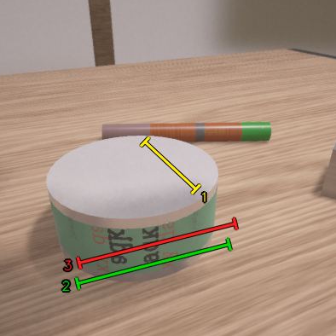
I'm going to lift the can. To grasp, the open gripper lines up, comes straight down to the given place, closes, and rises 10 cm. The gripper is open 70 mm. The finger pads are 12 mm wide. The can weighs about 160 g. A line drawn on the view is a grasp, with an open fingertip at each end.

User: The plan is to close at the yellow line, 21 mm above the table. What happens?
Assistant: A finger hits the can on the way in.
